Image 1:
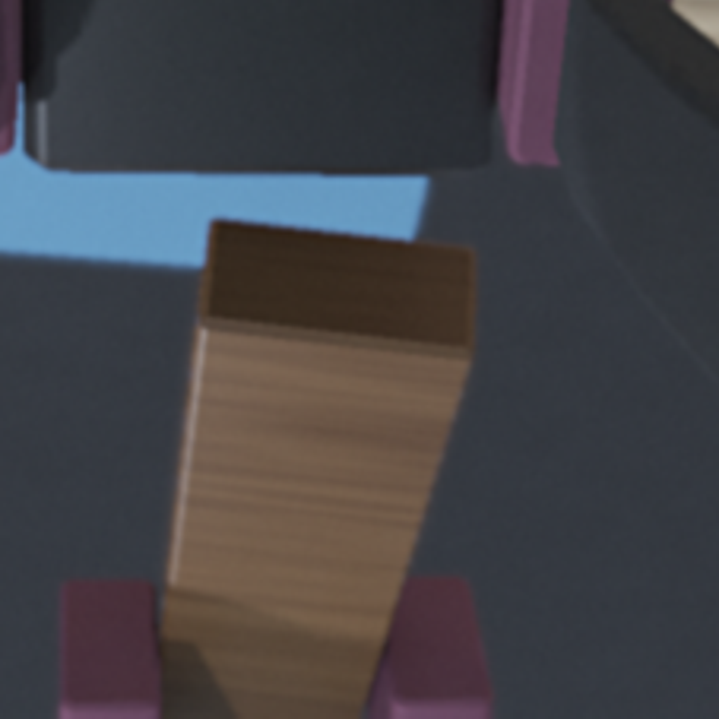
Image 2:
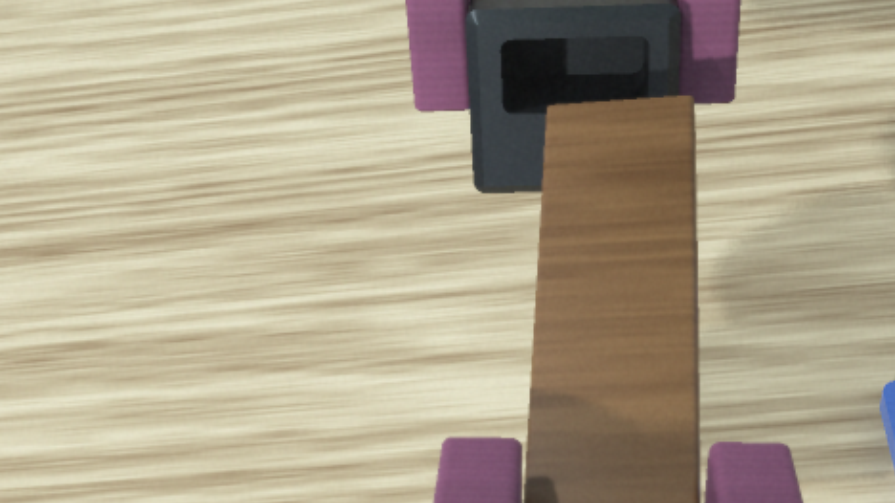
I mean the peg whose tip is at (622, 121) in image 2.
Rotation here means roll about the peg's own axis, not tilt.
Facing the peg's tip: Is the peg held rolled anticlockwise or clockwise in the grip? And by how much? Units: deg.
clockwise, 7°

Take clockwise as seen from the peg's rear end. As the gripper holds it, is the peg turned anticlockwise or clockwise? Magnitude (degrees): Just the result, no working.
anticlockwise, 7°

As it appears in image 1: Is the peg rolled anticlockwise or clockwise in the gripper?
clockwise
